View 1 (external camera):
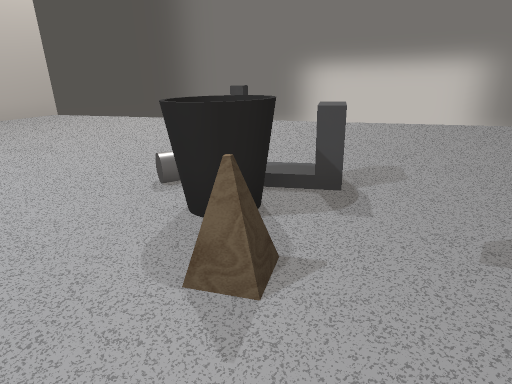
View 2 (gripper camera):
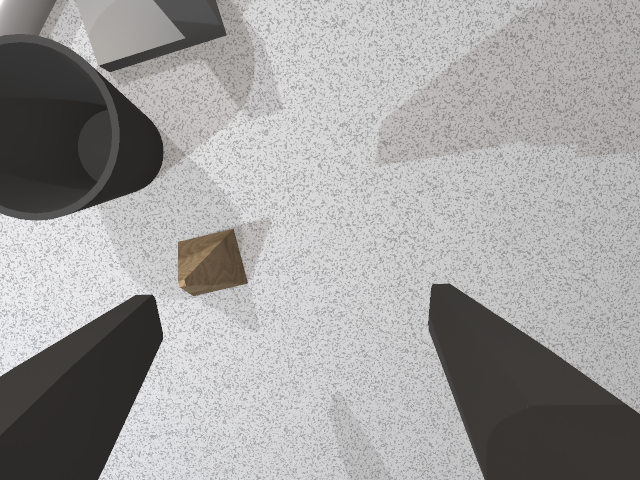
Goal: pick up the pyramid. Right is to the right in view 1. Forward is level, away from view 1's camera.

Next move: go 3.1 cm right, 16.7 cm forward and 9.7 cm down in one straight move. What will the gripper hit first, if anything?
The cup
